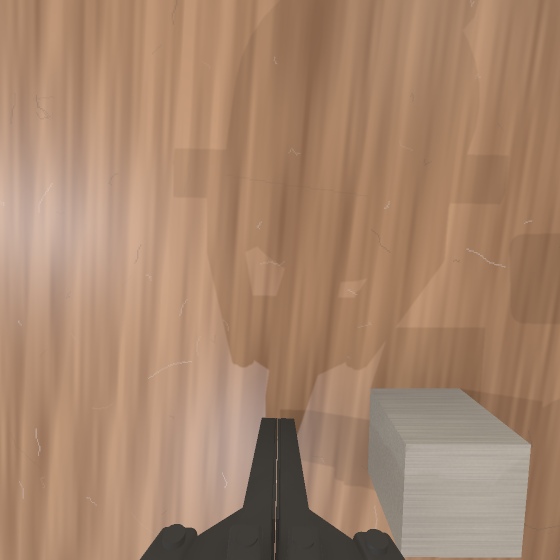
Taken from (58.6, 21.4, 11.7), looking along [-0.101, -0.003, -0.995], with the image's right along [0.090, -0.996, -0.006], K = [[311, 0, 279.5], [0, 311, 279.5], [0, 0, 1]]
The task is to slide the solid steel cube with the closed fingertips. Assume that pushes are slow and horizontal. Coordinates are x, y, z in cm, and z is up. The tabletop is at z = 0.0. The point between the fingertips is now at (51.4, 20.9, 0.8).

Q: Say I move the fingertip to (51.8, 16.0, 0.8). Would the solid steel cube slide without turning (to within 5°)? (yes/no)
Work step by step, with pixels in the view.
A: The push goes from (277, 442) to (409, 444).
In the view, it goes mostly right.
The center of mass is at (434, 460). Projected to the push's height, it's at (422, 443).
The push's line passes through the center of mass.
Pushing right, through the center of mass, slides it with almost no turn.
Answer: yes
